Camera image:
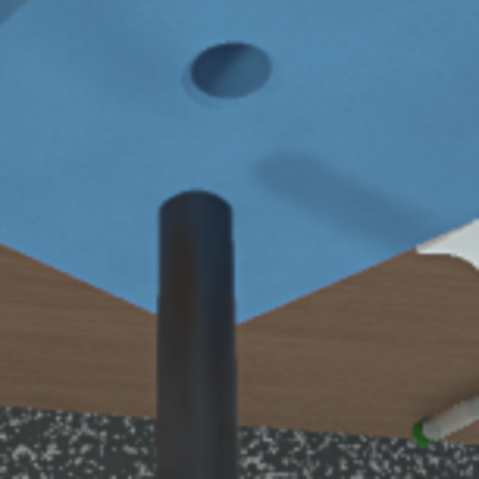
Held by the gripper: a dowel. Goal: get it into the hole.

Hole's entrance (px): (231, 78)
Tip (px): (195, 206)
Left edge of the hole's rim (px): (190, 80)
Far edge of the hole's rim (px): (231, 105)
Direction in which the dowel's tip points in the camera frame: [0.01, -0.93, 0.36]
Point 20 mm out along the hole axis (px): (236, 192)
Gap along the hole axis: 0.0151 m
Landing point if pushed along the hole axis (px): (193, 126)
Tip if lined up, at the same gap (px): (234, 162)
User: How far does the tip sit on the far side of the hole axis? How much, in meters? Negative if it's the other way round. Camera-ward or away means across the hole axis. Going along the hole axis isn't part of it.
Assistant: +0.0105
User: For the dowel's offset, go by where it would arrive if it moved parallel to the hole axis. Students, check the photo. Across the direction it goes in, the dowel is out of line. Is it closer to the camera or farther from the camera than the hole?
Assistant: Farther
